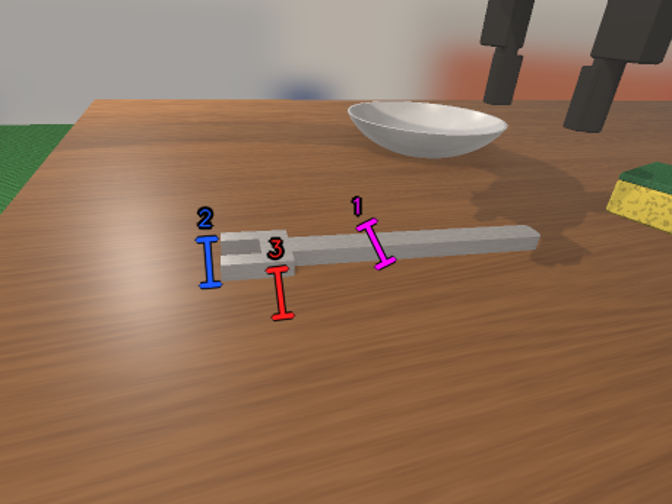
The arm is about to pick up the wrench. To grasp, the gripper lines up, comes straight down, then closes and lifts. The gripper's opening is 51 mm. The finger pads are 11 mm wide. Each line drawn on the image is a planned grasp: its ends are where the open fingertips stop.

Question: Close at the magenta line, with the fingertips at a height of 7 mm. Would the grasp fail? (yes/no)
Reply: no
